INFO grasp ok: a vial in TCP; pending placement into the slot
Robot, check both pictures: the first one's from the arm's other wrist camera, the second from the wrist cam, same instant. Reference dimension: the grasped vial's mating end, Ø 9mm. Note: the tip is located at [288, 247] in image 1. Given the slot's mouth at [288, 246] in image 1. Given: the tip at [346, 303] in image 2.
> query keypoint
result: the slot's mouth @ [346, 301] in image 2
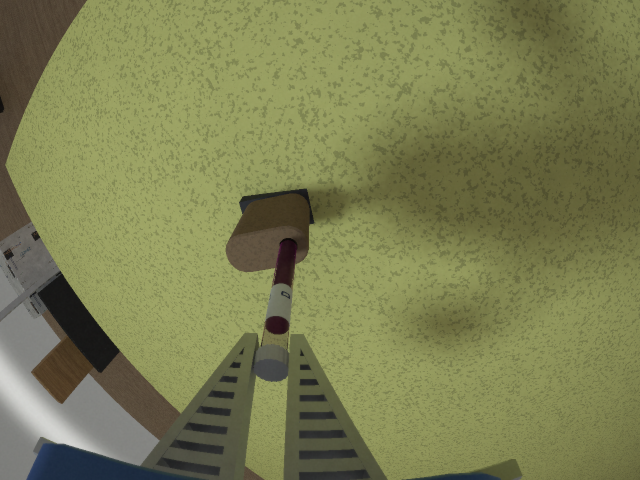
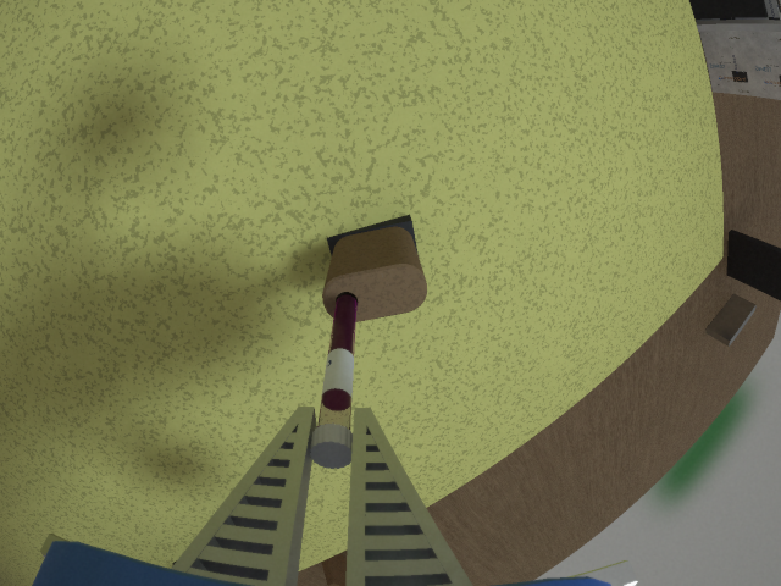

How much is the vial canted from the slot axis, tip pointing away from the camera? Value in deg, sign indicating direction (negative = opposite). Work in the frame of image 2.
0
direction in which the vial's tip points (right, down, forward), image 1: [-0.02, -0.44, 0.90]
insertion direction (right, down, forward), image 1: [-0.02, -0.44, 0.90]
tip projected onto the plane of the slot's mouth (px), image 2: [346, 302]
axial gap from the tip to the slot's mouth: 1.1 mm
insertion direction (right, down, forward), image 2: [-0.05, -0.44, 0.90]
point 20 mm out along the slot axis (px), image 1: [285, 265]
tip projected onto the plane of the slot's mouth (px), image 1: [288, 246]
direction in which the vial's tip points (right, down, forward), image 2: [-0.05, -0.44, 0.90]
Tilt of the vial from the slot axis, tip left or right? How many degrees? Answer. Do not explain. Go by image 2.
0 deg
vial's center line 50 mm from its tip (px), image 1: [279, 306]
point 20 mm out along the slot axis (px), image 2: [343, 326]
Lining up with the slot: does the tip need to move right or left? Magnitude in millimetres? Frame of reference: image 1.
right, 0.1 mm
